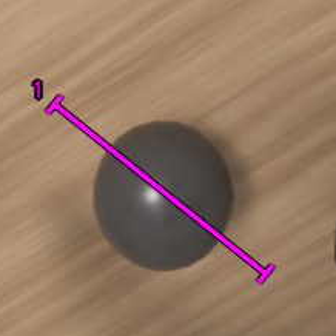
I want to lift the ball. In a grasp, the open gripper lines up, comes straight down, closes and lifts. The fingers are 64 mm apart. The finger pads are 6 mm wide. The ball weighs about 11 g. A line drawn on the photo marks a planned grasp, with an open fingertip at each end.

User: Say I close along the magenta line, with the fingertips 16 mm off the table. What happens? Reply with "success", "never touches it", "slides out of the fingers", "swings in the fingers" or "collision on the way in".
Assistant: success
